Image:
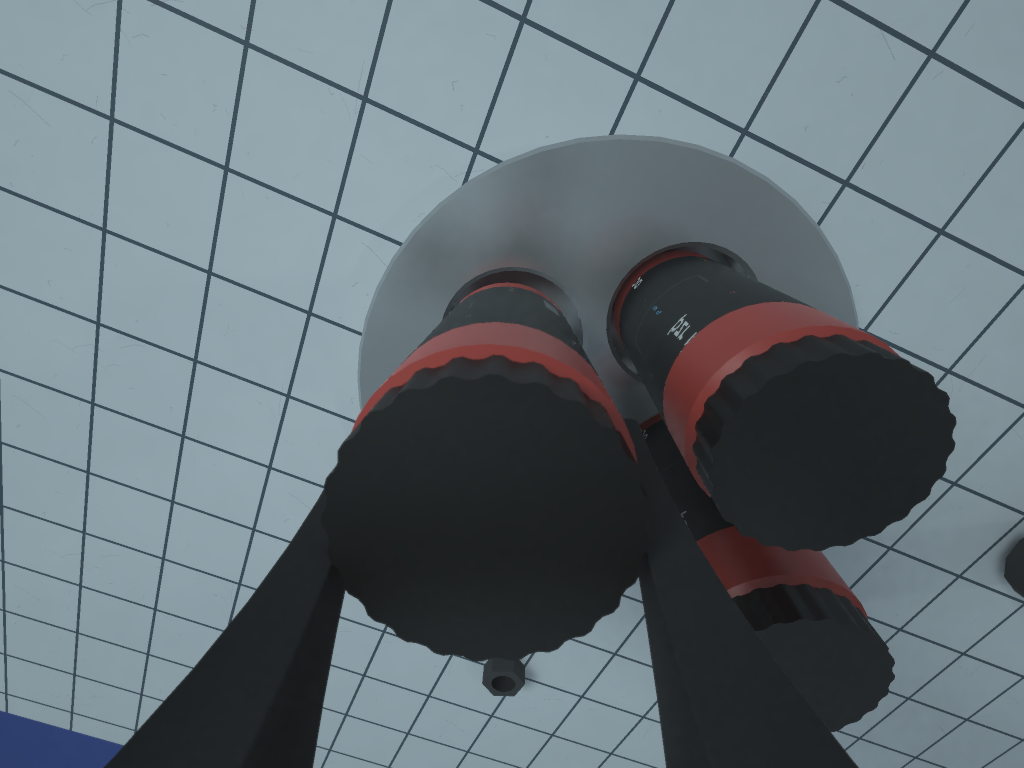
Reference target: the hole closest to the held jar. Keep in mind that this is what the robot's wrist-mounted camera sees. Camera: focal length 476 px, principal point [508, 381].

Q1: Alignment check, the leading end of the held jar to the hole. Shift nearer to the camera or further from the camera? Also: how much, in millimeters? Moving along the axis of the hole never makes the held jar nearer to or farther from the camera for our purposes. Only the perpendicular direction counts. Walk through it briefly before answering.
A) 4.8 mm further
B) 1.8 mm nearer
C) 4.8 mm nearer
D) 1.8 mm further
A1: Leading end at [507, 347], hole at [513, 341]
Gap along the axis ≈ 14.7 mm
Pushed straight in, it lands at [508, 337]
Its miss has a component of 3.8 px nearer to the camera
Scale that way ≈ 2.07 px/mm
Offset = 3.8 / 2.07 = 1.8 mm
=> D
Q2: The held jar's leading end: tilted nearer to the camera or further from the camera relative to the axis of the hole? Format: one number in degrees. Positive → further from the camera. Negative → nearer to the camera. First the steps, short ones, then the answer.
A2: If it were straight, the held jar would be seen about 20° from end-on
It's seen about 13° from end-on
Its tail end leans 20 - 13 = 7° nearer to the camera, so its leading end points further from the camera
=> 7
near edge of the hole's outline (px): [522, 272]
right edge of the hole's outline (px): [582, 350]
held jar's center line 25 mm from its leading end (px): [505, 362]
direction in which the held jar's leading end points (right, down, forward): [0.02, -0.29, 0.96]
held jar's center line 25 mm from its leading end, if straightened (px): [503, 369]
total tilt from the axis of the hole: 7°
